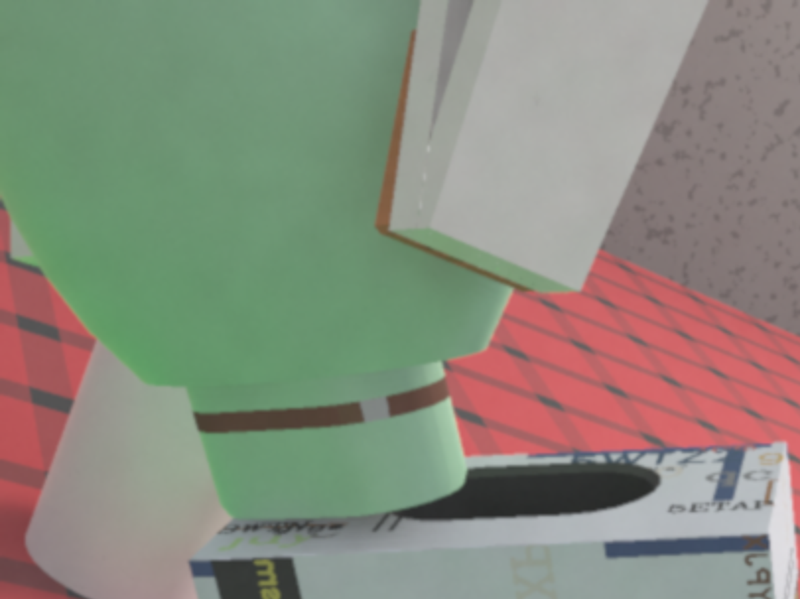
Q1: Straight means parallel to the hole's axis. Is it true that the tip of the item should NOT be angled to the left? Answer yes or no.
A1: no
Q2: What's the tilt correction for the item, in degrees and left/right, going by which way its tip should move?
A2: 3° left
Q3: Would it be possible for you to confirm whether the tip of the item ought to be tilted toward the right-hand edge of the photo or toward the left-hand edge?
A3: It ought to be tilted toward the left-hand edge.
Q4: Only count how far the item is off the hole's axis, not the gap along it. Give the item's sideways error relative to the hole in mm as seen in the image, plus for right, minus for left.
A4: -16.0 mm
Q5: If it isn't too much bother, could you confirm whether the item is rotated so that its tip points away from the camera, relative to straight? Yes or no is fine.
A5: No
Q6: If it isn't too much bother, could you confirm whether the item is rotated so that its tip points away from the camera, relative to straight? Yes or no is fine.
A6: No
